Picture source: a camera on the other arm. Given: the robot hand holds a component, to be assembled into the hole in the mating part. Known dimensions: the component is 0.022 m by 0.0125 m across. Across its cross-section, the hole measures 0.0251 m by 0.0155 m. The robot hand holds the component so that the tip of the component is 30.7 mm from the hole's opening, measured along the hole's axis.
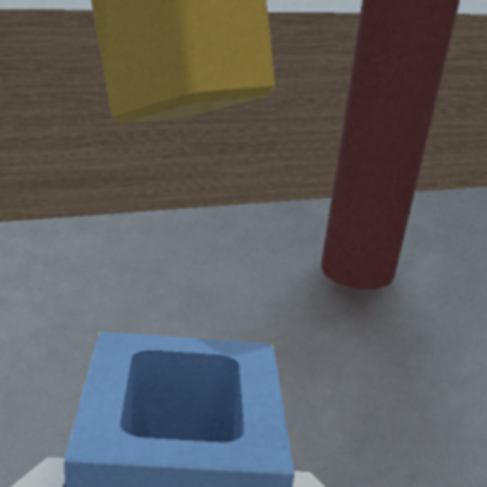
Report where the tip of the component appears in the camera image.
(190, 110)
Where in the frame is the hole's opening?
(184, 392)
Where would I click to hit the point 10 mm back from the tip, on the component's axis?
(177, 17)
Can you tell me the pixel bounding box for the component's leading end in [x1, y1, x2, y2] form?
[118, 95, 270, 124]
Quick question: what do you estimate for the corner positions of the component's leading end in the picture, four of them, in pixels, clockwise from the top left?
(118, 124), (197, 102), (270, 95), (185, 117)
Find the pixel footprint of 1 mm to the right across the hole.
7.5
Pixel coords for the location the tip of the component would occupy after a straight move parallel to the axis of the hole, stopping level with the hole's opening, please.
(180, 338)
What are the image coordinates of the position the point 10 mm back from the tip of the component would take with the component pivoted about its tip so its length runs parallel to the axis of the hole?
(194, 16)
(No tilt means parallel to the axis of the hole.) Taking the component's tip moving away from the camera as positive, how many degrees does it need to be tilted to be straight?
13°
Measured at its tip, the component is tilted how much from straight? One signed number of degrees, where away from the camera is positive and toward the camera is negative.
-13°
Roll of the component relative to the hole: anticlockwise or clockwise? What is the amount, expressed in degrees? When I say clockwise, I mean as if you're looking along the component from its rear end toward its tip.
33 degrees anticlockwise
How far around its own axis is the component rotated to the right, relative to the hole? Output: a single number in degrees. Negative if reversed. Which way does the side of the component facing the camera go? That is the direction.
+33
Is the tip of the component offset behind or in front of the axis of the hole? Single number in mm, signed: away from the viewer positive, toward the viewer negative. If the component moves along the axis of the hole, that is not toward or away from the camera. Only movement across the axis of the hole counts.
+17
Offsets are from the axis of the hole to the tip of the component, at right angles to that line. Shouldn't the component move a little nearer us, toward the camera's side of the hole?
Yes
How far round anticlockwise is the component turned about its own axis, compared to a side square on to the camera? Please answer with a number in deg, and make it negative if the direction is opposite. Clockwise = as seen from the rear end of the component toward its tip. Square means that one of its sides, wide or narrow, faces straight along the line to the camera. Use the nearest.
+32
